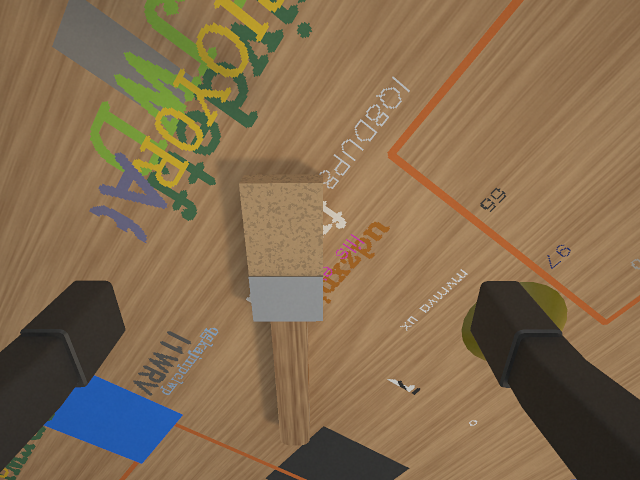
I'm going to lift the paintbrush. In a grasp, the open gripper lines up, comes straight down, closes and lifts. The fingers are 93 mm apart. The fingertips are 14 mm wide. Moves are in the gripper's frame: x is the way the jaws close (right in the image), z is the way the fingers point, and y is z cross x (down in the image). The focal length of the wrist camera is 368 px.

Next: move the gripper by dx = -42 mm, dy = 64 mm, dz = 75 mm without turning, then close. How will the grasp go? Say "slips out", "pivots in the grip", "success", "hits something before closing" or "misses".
hits something before closing

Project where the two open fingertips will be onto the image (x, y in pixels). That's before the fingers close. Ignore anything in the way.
(139, 318) and (317, 318)

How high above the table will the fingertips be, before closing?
5 mm
